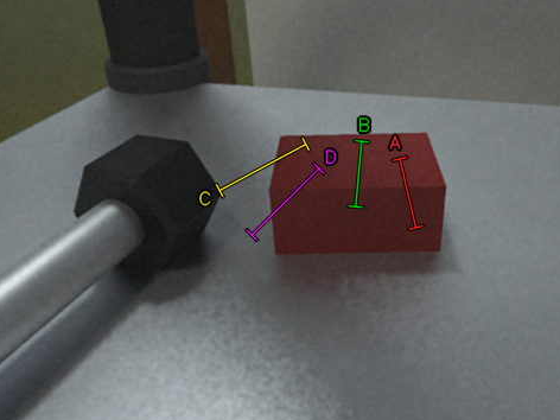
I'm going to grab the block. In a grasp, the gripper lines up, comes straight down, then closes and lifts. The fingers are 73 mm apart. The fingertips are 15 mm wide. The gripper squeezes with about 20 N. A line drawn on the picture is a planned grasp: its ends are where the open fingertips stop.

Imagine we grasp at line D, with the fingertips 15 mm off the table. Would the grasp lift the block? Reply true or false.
false
